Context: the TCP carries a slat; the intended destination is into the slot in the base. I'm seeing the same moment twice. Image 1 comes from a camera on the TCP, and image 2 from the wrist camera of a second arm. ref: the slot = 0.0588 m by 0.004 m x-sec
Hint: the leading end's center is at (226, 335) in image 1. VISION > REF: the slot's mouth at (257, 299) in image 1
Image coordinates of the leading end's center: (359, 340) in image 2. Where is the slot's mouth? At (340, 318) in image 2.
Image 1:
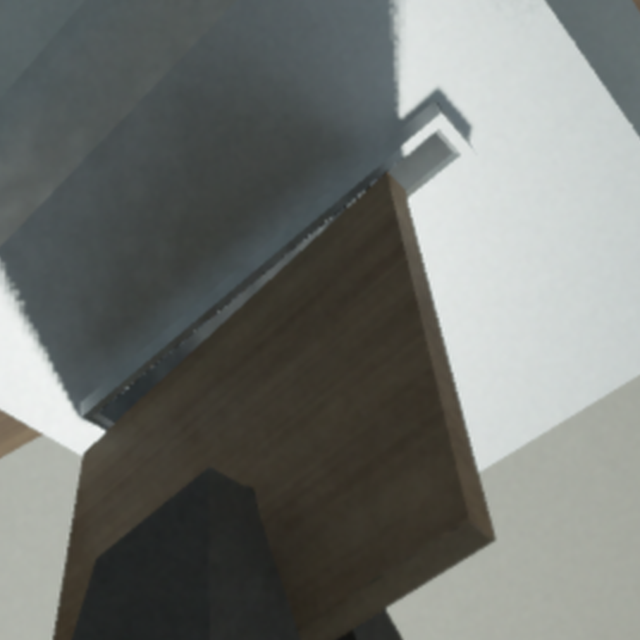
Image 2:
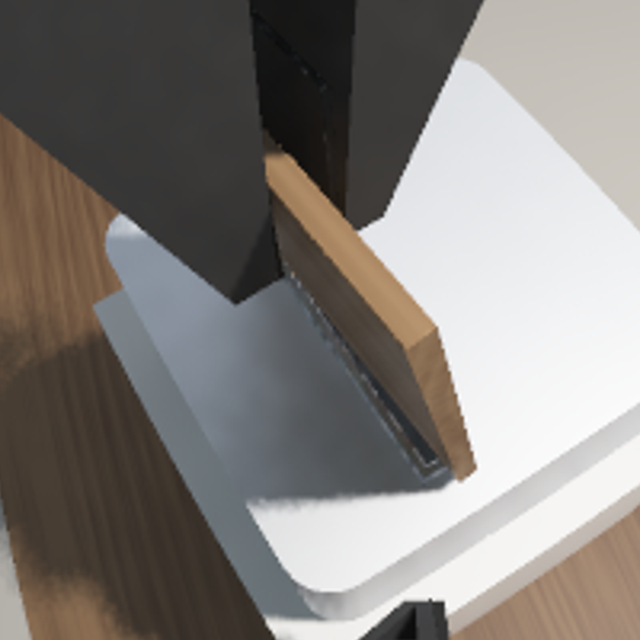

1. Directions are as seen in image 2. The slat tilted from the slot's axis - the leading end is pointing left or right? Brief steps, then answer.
Leading end at (359, 340)
50 mm back along its center line: (273, 184)
If it were straight, that would be at (347, 140)
The difference has a component of 77.2 px left
At about 8.96 px/mm, that's 77.2 / 8.96 = 8.6 mm
Its rear end leans asin(8.6 / 50) = 10° that way, so its leading end points right
So: right
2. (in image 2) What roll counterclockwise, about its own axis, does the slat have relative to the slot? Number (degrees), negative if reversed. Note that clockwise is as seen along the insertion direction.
3
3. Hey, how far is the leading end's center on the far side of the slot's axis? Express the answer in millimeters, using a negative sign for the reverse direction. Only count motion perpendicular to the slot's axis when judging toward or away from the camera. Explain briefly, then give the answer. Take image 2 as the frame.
Image 2: leading end at (359, 340), slot at (340, 318)
Image 1: leading end at (226, 335), slot at (257, 299)
Let g be the gap along the axis, d the offset away from image 2's camera, and s the offset to the right in image 2
s ≈ 2.9 mm
In image 2 it looks -4.0 mm out along the axis: 0.48 g + 0.88 d - 0.02 s = -4.0
In image 1 it looks 3.5 mm out along the axis: 0.64 g - 0.04 d + 0.77 s = 3.5
Solving: g = 1.6 mm, d = -5.4 mm
So: -5.4
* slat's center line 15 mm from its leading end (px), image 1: (225, 401)
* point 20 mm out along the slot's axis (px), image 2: (334, 254)
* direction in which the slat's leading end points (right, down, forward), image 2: [0.15, 0.29, 0.94]
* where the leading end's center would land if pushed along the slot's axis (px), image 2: (359, 345)
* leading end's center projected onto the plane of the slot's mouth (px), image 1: (224, 327)
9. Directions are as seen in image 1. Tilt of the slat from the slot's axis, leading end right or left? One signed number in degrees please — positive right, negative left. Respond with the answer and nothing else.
6
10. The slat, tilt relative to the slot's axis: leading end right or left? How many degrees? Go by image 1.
6° right
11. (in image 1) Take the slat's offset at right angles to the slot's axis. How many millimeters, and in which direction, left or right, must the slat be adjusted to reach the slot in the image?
5.1 mm, right
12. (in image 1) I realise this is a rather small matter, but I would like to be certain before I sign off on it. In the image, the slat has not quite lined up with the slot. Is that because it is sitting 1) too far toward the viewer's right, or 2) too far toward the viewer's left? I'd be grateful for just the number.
2
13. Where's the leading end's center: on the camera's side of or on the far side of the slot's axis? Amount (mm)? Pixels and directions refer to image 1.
3.3 mm to the far side
